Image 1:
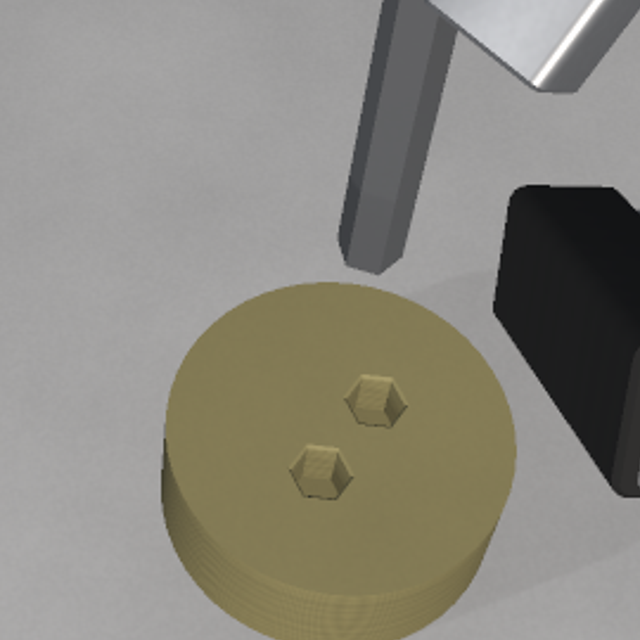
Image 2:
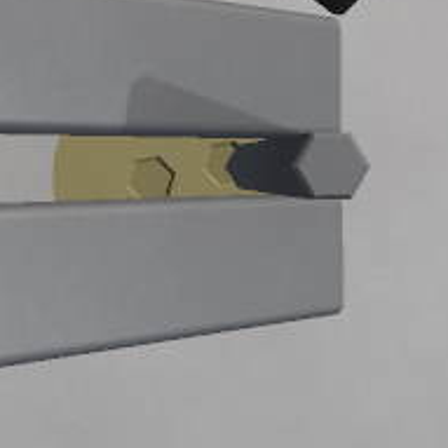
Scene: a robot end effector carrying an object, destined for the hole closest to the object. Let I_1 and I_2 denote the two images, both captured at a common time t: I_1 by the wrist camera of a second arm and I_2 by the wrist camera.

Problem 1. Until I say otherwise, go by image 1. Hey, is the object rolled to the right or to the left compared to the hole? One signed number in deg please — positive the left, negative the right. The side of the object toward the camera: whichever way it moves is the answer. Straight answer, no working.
+12
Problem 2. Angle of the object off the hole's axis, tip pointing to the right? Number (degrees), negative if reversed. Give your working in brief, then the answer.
Tip at (369, 249)
30 mm back along its center line: (407, 72)
If it were straight, that would be at (408, 73)
The difference has a component of 1.3 px to the left
At about 11.22 px/mm, that's 1.3 / 11.22 = 0.1 mm
Its tail end leans asin(0.1 / 30) = 0° that way
Answer: 0
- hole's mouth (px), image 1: (321, 472)
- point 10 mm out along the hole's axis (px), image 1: (329, 435)
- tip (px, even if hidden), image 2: (250, 166)
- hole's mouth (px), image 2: (227, 163)
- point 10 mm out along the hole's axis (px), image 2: (231, 163)
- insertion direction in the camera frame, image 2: [-0.32, -0.01, 0.95]
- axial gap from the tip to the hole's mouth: 50.1 mm
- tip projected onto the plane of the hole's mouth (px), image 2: (223, 167)
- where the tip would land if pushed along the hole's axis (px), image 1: (320, 465)
